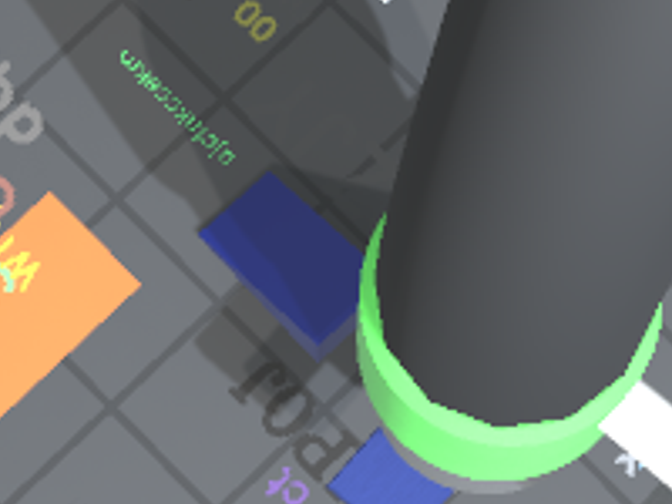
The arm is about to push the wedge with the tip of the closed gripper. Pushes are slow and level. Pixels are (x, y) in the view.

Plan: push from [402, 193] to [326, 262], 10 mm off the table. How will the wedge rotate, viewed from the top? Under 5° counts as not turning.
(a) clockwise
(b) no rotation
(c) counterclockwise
b
